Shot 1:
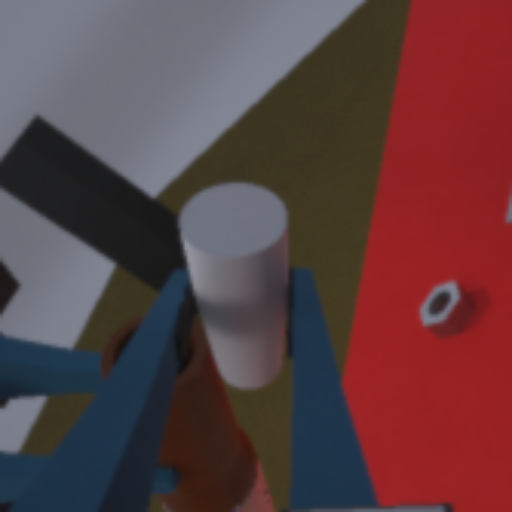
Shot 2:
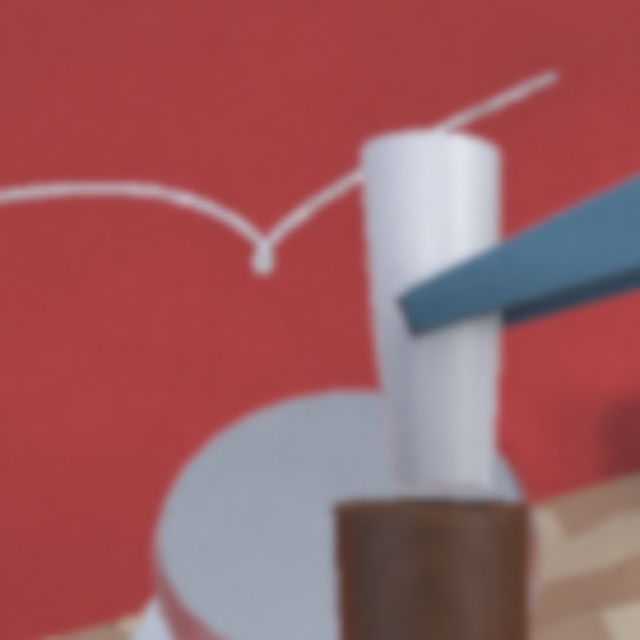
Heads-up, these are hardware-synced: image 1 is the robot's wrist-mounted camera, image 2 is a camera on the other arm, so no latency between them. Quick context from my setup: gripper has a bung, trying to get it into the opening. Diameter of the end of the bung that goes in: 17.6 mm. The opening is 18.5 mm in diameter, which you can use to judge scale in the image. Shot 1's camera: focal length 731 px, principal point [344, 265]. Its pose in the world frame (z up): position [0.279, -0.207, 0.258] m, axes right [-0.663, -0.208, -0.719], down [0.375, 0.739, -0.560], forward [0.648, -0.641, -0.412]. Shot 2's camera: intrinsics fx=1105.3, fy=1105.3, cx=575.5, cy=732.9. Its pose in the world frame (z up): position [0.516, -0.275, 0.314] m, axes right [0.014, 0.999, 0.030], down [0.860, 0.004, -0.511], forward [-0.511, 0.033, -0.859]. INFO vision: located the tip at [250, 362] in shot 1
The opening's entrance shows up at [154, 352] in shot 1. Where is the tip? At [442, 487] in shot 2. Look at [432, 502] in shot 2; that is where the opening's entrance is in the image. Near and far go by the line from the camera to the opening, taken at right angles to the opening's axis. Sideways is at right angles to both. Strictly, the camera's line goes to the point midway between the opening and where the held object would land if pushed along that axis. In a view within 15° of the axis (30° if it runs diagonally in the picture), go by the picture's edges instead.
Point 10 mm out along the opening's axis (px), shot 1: [142, 325]
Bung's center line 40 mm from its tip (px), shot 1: [235, 234]
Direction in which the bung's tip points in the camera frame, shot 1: [-0.03, 0.67, 0.74]
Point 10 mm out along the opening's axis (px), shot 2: [430, 418]
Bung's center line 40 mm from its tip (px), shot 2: [432, 188]
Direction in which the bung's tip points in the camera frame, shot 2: [0.02, 0.98, 0.18]
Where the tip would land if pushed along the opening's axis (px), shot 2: [443, 492]
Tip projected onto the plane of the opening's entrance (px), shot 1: [250, 364]
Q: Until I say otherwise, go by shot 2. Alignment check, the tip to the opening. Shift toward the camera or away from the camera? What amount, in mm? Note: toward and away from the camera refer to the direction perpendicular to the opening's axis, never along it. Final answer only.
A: Toward, 22.5 mm
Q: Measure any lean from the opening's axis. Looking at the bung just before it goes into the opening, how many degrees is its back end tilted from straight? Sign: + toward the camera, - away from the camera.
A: -4.9°
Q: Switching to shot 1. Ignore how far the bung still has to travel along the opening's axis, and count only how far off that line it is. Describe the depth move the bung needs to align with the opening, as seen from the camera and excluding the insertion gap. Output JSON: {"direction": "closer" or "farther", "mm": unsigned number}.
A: {"direction": "farther", "mm": 12.5}
